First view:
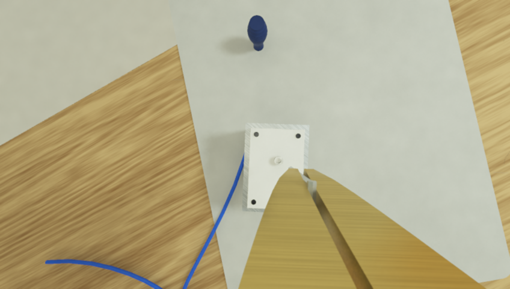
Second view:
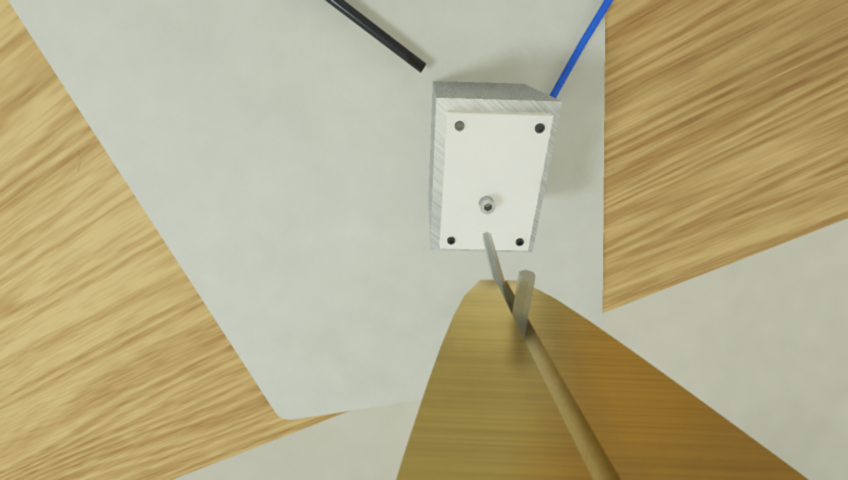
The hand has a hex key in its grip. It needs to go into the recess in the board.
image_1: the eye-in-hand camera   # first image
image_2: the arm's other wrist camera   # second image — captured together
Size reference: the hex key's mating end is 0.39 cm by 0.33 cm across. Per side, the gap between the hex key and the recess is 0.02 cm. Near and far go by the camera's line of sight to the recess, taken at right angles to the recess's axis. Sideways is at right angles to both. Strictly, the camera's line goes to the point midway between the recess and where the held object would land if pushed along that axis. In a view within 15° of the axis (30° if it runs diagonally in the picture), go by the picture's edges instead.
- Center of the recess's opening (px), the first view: [278, 160]
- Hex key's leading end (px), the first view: [290, 169]
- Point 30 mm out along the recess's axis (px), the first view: [281, 163]
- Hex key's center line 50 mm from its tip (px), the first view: [306, 181]
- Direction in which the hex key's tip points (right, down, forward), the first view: [0.02, 0.00, 1.00]
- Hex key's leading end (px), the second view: [486, 235]
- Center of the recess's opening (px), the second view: [487, 207]
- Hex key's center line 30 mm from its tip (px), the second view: [497, 278]
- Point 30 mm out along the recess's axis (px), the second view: [499, 237]
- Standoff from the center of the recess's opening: 35.0 mm
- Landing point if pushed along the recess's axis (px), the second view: [475, 200]
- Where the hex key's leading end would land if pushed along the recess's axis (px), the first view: [286, 165]
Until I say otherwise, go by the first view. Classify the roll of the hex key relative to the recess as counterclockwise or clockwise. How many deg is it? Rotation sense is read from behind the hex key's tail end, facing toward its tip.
Can't tell exactly from this view: probably between 8 degrees clockwise and 24 degrees counterclockwise. A closer look or another angle would help.
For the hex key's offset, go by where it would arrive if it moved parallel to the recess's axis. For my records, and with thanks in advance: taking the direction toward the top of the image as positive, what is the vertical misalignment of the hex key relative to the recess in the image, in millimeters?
-3.5 mm
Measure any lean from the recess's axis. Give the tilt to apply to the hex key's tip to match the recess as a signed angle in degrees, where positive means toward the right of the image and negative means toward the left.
+2°
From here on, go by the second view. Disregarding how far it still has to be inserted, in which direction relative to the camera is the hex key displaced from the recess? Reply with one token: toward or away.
toward
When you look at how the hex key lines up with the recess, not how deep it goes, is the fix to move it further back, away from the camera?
Yes
